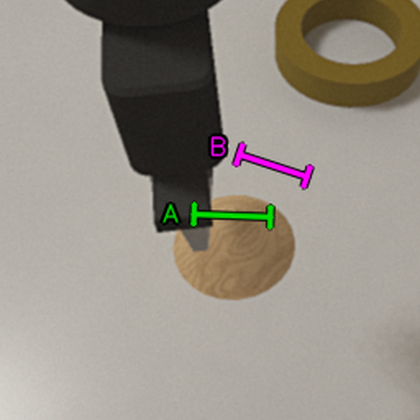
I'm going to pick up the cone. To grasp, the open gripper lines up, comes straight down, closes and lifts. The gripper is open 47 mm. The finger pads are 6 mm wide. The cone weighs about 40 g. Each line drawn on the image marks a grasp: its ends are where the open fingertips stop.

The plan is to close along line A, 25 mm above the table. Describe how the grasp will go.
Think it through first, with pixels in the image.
Open fingertips: [194, 214] and [270, 217]
Way in: clear.
The fingers overlap it by 13 mm from their tips.
They meet a corner or a slope.
That's too steep for friction to hold.
Answer: It slips out of the fingers as they lift.
